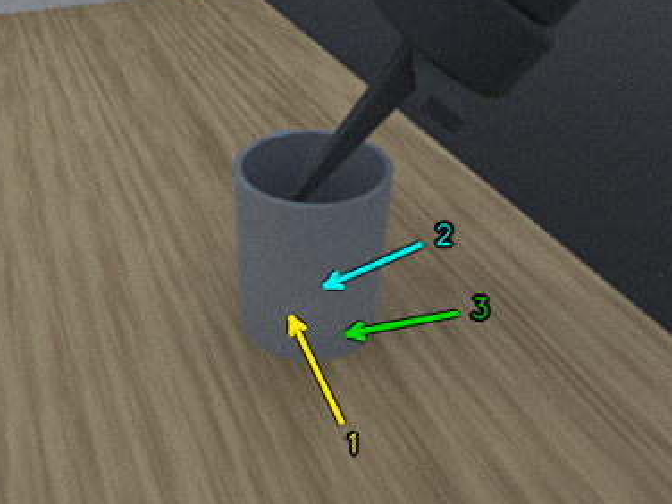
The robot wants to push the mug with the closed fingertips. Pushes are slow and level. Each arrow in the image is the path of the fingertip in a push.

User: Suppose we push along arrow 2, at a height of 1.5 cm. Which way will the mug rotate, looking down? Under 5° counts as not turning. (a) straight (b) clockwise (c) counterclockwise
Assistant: b
